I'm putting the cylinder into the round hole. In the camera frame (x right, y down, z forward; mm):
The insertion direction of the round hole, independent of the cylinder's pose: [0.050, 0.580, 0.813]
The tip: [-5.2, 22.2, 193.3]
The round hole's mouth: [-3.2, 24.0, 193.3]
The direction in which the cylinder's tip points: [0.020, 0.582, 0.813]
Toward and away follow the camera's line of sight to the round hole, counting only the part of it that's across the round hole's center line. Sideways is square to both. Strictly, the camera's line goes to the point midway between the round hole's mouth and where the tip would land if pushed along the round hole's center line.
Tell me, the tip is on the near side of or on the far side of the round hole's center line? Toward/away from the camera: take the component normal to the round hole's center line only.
far side
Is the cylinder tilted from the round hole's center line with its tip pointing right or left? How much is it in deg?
2° left
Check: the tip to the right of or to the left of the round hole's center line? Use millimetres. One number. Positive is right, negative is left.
-1.7
